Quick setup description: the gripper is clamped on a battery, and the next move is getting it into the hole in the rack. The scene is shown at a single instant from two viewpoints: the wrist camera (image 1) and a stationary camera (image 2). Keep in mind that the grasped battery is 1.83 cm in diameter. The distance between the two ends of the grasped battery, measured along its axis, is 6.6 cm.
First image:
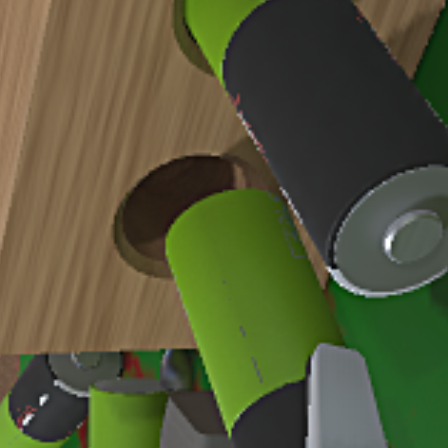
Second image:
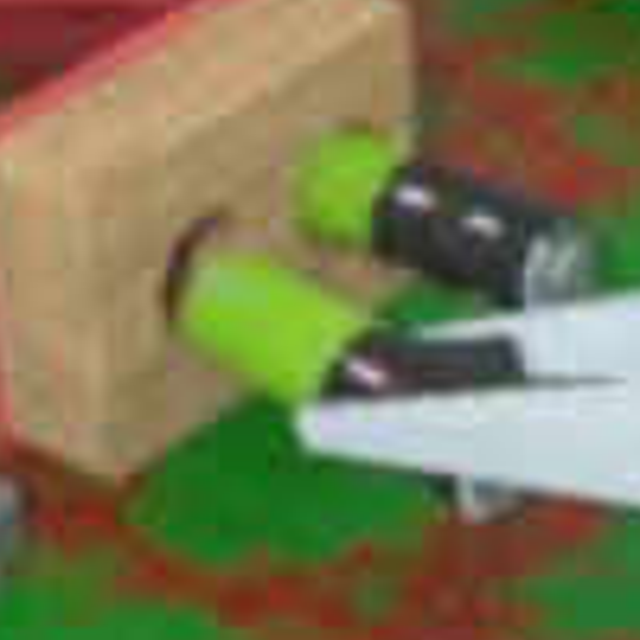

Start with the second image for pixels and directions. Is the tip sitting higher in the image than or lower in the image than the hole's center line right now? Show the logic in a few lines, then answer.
Tip at (228, 304), hole at (208, 276)
Gap along the axis ≈ 3.5 mm
Pushed straight in, it lands at (211, 298)
Its miss has a component of 18.7 px down in the image
Scale that way ≈ 6.31 px/mm
Offset = 18.7 / 6.31 = 3.0 mm
Final answer: Lower
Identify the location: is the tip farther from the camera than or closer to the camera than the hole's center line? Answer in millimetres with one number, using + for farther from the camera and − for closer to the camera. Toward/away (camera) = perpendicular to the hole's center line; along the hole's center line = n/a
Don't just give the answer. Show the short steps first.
The second image: tip at (228, 304), hole at (208, 276)
The first image: tip at (227, 232), hole at (191, 217)
Let g be the gap along the axis, d the offset away from the second image's camera, and s the offset downward in the second image
s ≈ 3.0 mm
In the second image it looks 4.6 mm out along the axis: 0.8 g + 0.6 d = 4.6
In the first image it looks 3.6 mm across the axis (right is positive): 0.96 d + 0.26 s = 3.6
Solving: g = 3.5 mm, d = 2.9 mm
Final answer: 2.9
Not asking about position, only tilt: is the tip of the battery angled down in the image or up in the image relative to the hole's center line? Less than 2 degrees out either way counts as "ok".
Up
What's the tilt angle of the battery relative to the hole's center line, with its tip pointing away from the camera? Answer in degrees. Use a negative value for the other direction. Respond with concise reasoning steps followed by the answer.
Tip at (228, 304)
30 mm back along its center line: (352, 375)
If it were straight, that would be at (372, 363)
The difference has a component of 12.0 px closer to the camera
At about 3.59 px/mm, that's 12.0 / 3.59 = 3.3 mm
Its rear end leans asin(3.3 / 30) = 6° that way, so its tip points farther from the camera
Final answer: 6
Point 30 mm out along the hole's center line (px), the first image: (265, 366)
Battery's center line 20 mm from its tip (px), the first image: (270, 343)
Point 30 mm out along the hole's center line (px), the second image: (352, 334)
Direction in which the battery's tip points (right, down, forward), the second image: [-0.62, -0.45, 0.64]
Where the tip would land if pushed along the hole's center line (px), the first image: (219, 216)
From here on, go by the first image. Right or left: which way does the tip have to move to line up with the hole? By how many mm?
3.6 mm left
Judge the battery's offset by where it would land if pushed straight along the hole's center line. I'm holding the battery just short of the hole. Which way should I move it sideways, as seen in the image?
Left.
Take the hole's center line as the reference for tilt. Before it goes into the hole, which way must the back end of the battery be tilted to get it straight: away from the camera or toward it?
The back end must be tilted 7° toward the camera.
